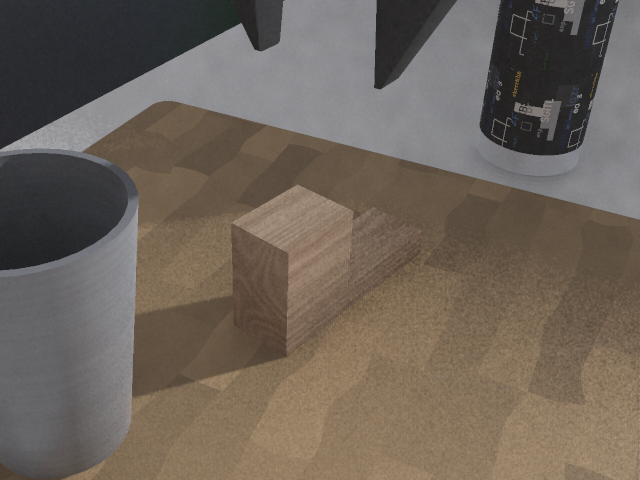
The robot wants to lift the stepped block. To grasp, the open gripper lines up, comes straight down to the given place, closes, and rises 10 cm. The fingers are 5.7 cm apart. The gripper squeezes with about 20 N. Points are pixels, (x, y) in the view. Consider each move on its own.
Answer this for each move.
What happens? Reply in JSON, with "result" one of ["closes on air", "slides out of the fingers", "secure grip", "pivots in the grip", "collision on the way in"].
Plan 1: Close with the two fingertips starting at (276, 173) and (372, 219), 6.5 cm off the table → {"result": "closes on air"}
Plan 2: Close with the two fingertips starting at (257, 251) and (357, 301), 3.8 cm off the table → {"result": "collision on the way in"}
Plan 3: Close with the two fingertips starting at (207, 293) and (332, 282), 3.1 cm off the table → {"result": "collision on the way in"}
